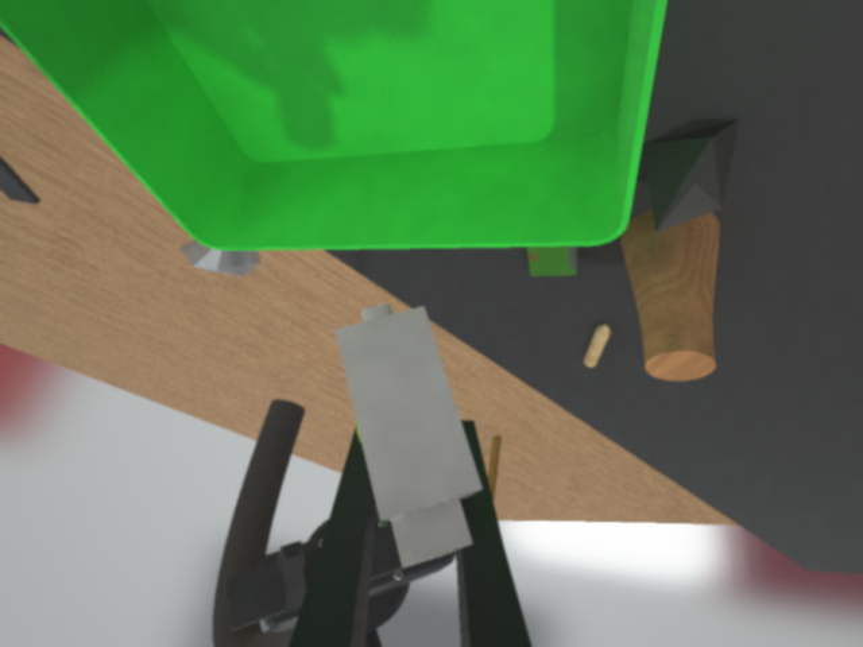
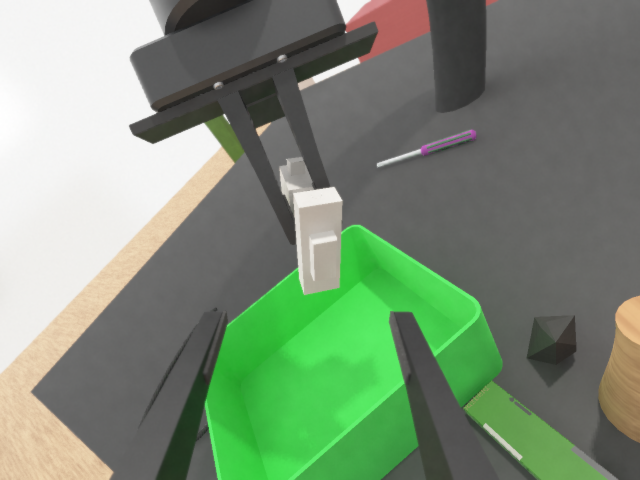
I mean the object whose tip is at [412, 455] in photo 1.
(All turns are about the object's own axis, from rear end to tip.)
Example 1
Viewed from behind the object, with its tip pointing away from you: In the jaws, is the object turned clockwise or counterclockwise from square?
Counterclockwise
